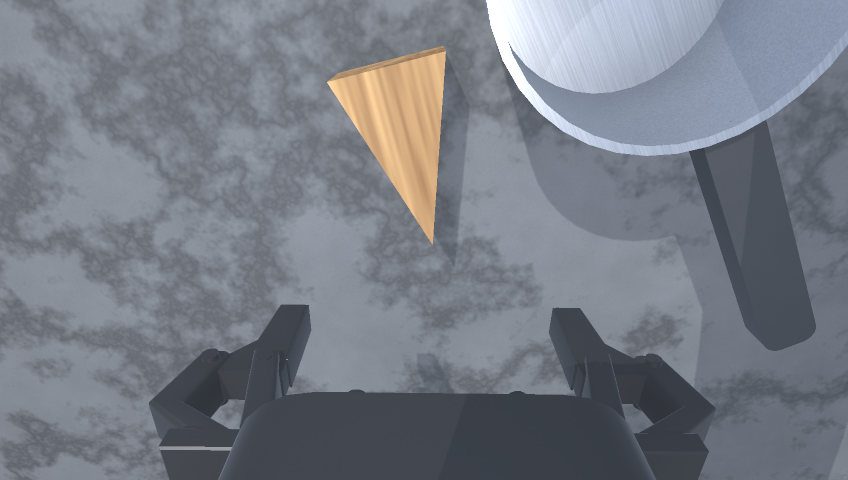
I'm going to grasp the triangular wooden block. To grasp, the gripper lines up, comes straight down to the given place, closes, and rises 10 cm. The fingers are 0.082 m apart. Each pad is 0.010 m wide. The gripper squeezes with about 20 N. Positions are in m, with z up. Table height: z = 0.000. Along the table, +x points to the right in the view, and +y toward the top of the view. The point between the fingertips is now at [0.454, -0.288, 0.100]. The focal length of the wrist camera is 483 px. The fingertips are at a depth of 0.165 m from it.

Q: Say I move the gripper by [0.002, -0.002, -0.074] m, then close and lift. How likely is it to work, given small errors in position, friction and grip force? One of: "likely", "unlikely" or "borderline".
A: borderline

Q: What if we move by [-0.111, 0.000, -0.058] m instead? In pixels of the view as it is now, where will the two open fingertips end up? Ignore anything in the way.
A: [89, 242] and [272, 244]

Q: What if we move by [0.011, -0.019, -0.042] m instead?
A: [360, 297] and [547, 300]

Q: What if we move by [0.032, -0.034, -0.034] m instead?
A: [407, 337] and [595, 339]

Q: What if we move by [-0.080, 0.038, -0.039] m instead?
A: [109, 174] and [326, 177]

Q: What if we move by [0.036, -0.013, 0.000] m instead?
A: [415, 348] and [646, 351]

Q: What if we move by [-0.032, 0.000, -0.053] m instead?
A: [262, 246] and [448, 249]

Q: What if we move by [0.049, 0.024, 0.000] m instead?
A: [456, 256] and [712, 259]

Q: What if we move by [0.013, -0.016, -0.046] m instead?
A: [364, 287] and [550, 289]
